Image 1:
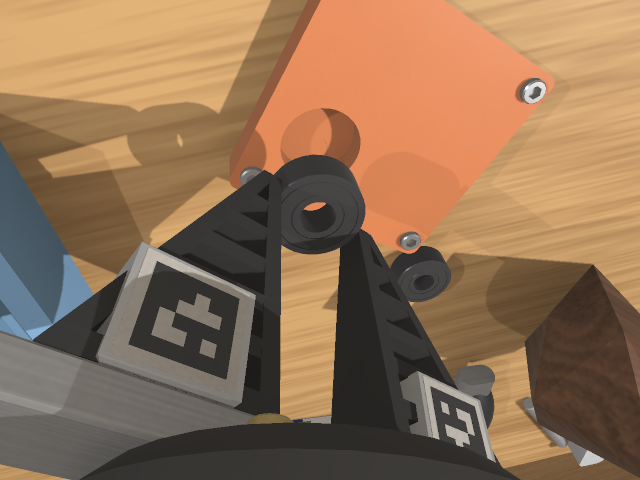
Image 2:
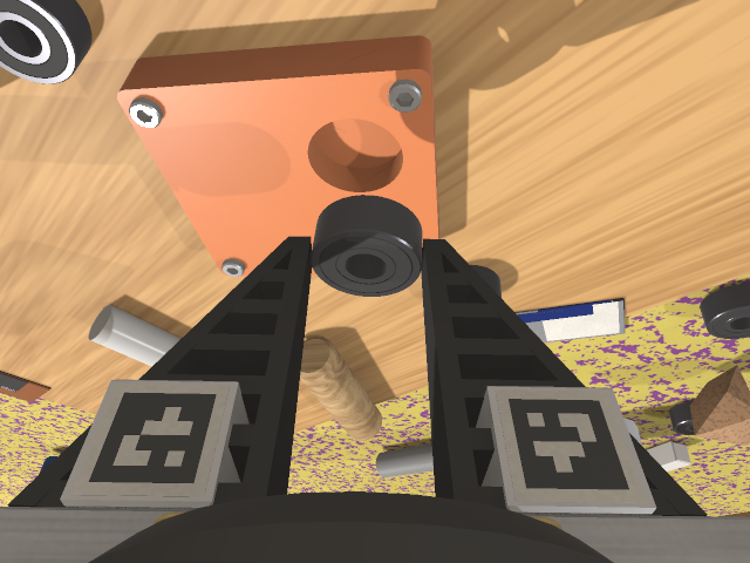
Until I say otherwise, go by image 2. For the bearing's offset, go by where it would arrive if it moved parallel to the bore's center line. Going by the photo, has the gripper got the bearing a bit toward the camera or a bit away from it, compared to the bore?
A bit toward the camera, 4 mm.

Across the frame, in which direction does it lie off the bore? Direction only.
right
